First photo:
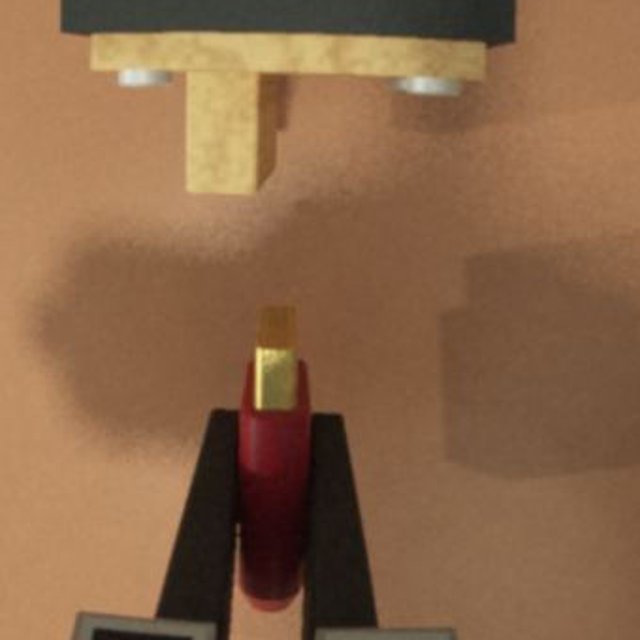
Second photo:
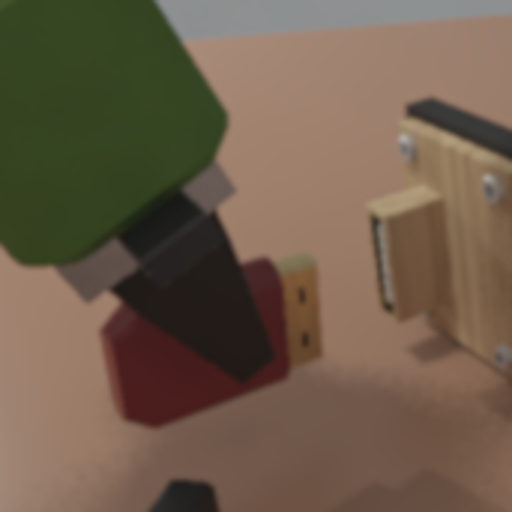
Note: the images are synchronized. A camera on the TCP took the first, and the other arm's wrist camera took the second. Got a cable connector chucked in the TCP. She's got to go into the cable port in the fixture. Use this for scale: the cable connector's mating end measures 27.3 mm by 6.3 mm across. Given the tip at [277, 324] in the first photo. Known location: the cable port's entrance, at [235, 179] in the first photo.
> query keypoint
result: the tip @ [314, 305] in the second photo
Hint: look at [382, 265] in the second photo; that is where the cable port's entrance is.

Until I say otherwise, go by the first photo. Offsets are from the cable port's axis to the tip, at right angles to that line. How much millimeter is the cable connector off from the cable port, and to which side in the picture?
7.4 mm to the right

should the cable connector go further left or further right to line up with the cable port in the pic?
further left

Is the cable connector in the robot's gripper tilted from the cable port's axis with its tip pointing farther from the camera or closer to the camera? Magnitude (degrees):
farther, 3.3 degrees

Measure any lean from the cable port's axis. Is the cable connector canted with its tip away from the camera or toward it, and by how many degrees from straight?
Tip away from the camera, 3.3°

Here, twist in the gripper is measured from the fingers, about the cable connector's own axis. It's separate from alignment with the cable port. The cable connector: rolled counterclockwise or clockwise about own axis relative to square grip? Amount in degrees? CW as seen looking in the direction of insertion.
0.0 degrees

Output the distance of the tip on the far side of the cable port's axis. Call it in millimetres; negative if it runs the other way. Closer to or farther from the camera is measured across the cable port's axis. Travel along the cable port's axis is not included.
-1.6

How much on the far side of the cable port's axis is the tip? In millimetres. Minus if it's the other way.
-1.6

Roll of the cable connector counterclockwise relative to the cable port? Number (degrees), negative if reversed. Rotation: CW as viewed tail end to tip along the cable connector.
-4.2

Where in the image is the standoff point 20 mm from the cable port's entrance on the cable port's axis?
[233, 301]

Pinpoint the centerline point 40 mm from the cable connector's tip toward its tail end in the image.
[272, 539]

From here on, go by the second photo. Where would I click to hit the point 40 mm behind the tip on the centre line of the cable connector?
[150, 362]

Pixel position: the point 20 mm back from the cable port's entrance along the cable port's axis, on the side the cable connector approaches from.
[312, 292]

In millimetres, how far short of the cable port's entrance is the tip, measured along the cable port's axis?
23.3 mm

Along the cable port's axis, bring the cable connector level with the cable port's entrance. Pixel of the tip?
[397, 273]

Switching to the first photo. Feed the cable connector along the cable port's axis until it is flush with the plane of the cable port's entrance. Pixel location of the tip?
[282, 182]

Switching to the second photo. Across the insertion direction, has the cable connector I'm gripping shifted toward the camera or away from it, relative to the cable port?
It has shifted toward the camera.

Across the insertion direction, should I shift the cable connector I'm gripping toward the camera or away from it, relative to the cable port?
I should shift it away from the camera.
